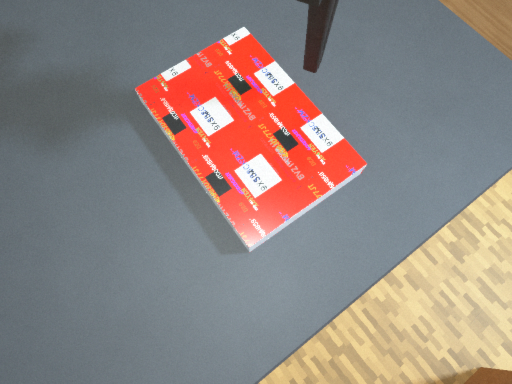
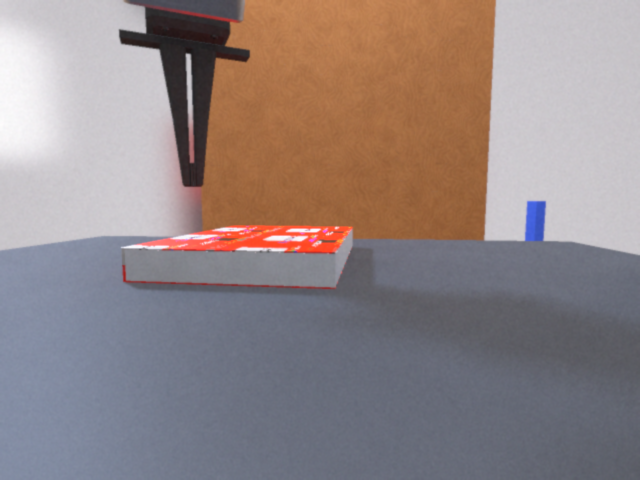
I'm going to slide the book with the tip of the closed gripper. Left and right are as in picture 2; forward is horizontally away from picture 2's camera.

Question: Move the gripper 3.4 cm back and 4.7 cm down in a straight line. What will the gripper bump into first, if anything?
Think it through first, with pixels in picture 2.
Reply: Path of the gripper's tip: [192, 186] to [178, 248]
Height above the table: 5.8 cm to 1.1 cm
After 4.8 cm, a finger hits the book at [182, 237].
Answer: The book
